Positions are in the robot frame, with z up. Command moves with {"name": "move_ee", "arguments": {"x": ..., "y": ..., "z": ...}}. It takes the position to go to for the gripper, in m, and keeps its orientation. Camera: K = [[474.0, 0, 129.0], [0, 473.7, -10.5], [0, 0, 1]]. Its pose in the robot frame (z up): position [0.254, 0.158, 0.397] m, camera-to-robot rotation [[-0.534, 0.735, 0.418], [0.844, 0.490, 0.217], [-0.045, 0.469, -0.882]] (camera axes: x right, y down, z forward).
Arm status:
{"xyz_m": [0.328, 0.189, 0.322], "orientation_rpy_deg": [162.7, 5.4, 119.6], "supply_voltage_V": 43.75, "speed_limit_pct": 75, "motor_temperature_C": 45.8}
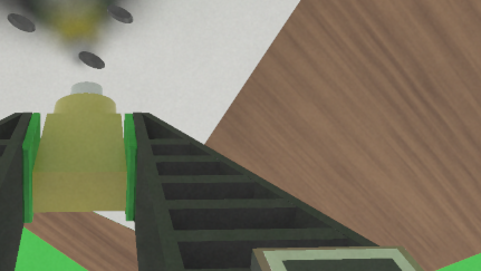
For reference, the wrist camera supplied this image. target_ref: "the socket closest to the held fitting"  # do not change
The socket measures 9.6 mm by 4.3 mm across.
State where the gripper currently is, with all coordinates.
[0.328, 0.189, 0.322]
